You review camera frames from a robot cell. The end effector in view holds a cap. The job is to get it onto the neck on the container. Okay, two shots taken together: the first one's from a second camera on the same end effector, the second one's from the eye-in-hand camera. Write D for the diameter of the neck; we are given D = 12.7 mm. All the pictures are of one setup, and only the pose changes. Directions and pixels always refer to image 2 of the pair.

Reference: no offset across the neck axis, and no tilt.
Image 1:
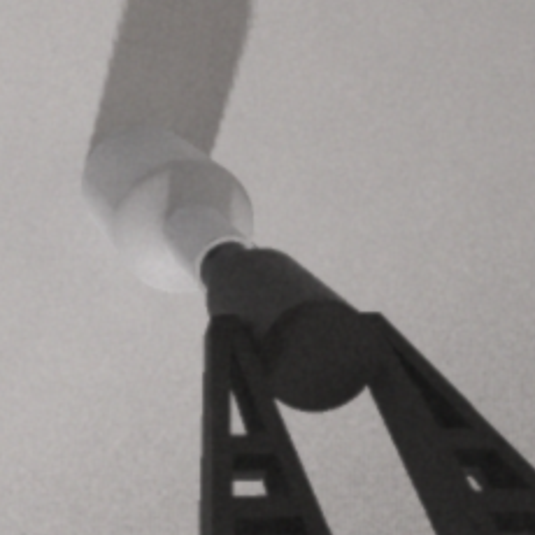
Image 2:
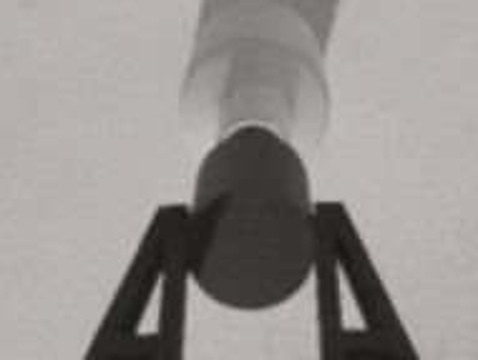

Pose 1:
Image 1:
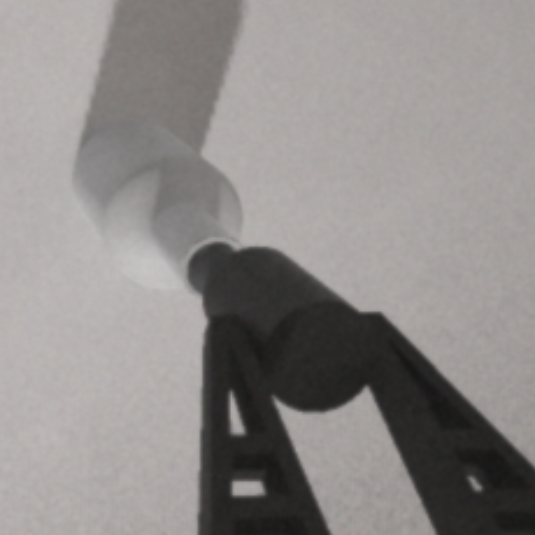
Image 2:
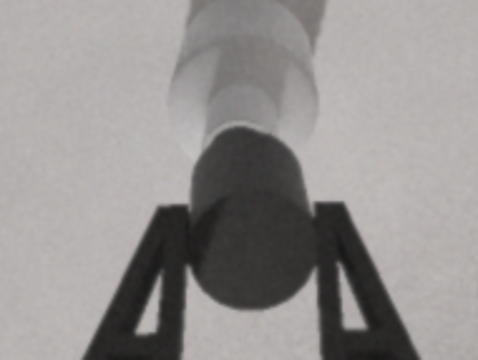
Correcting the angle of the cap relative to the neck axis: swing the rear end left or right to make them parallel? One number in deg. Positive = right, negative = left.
-3
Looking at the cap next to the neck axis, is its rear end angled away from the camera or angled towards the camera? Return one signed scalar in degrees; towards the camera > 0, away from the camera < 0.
0
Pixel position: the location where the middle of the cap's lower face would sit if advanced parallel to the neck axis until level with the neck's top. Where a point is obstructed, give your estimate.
(248, 152)

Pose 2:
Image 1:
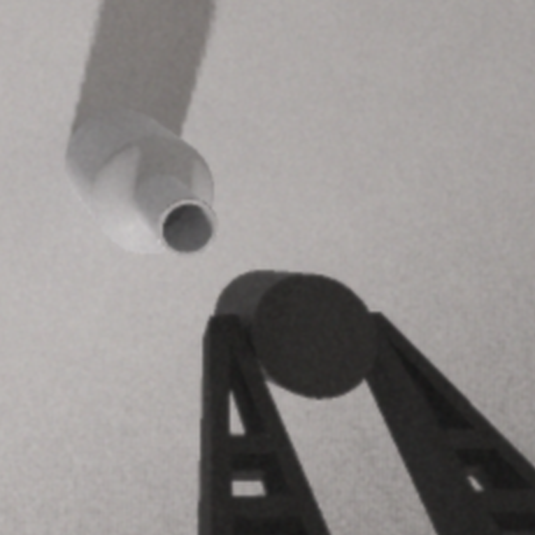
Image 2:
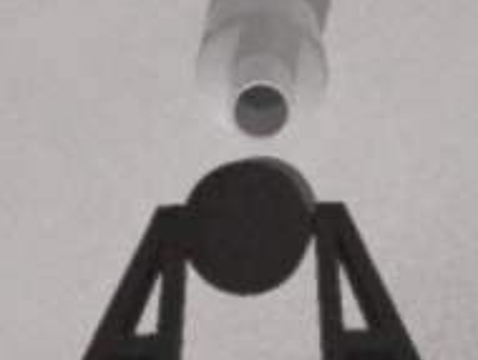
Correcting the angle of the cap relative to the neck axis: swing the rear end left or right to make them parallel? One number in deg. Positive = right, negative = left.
6
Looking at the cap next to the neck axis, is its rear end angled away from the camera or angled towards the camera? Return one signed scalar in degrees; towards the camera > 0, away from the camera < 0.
20
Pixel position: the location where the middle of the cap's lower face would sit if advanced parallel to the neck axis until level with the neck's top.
(262, 127)
